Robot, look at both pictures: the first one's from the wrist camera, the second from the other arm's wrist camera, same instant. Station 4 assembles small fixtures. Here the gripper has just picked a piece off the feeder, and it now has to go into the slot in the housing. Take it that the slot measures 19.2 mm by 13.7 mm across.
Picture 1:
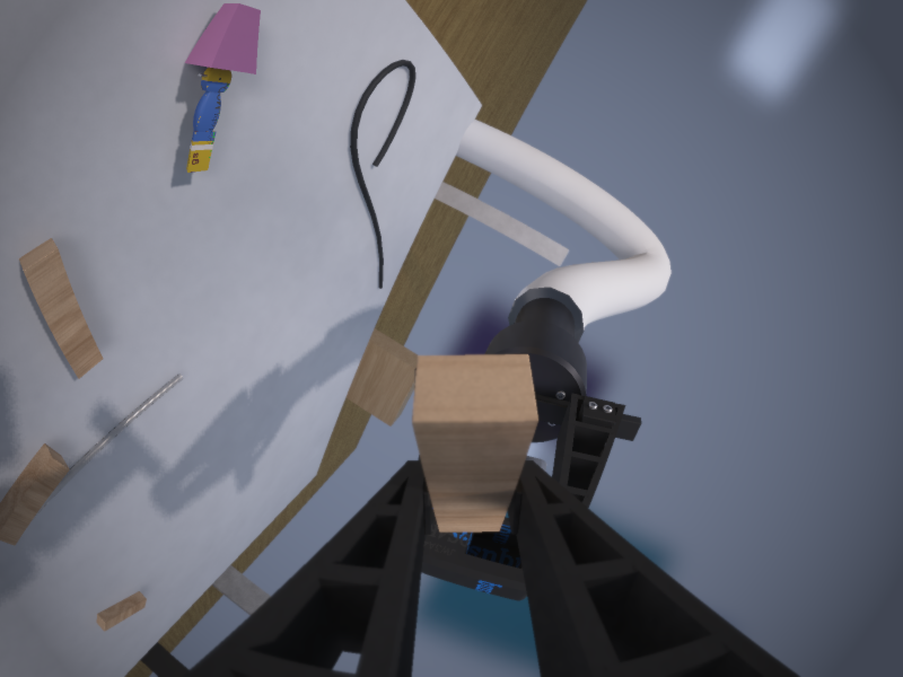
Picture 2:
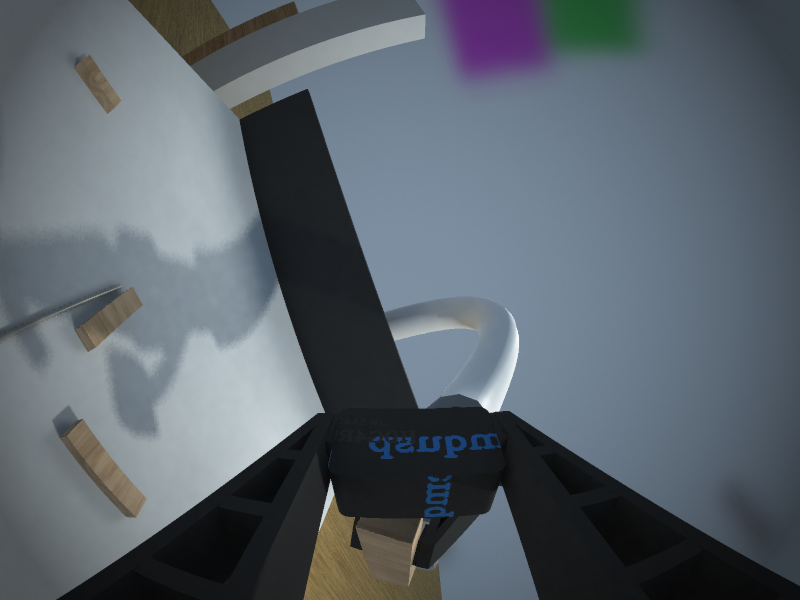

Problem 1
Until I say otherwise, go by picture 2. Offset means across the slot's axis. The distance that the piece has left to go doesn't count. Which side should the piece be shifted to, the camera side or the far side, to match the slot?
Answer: The far side, 3.4 mm.
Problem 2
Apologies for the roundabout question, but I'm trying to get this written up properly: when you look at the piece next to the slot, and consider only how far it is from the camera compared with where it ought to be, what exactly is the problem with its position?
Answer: It's too close to the camera
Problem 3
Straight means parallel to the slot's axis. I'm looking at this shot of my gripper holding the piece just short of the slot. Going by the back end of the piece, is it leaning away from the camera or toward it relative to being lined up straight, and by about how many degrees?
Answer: Away from the camera, 7°
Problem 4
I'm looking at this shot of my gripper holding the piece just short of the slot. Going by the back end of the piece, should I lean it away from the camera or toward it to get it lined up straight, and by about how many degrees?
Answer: Toward the camera, 7°
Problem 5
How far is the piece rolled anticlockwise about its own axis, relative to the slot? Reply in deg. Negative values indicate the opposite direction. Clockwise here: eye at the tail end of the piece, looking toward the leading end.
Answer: 18
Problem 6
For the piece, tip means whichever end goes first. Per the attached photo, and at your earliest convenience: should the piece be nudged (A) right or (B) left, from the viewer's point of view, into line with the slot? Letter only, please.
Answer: A
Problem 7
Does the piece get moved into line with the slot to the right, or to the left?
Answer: right
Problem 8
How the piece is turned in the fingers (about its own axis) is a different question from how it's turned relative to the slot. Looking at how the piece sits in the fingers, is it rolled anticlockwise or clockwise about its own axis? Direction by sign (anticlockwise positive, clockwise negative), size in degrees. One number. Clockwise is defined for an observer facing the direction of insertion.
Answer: 0
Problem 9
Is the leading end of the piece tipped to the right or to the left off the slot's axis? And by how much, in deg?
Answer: 0°
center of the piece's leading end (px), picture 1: (469, 513)
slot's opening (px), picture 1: (498, 542)
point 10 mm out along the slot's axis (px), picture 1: (502, 533)
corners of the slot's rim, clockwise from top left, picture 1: (476, 517), (531, 531), (521, 568), (463, 553)
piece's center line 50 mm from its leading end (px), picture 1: (472, 440)
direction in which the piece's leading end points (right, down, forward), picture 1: [0.03, 0.68, 0.73]
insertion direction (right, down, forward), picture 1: [-0.01, 0.76, 0.65]
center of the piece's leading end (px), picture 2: (390, 519)
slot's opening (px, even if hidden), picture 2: (429, 491)
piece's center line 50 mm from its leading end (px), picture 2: (393, 562)
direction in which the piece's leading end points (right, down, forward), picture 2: [0.00, -0.88, -0.47]
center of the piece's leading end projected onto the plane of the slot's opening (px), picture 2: (389, 499)
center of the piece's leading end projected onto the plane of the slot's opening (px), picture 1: (467, 526)
